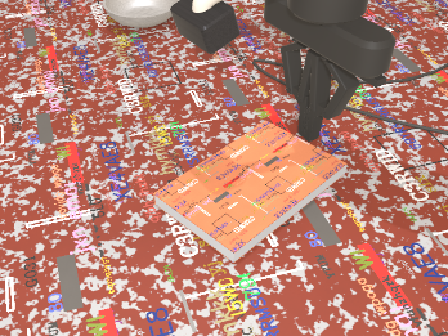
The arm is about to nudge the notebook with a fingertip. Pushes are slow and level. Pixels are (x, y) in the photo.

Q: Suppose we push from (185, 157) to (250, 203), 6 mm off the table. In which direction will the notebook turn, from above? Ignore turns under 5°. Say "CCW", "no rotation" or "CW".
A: CCW
